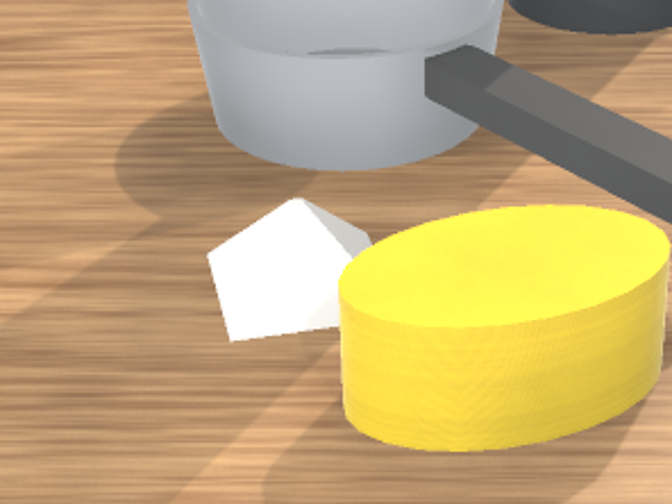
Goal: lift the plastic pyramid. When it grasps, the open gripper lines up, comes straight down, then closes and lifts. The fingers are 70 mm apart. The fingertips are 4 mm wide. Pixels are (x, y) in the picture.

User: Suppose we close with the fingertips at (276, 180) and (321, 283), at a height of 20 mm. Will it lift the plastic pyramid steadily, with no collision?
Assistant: No
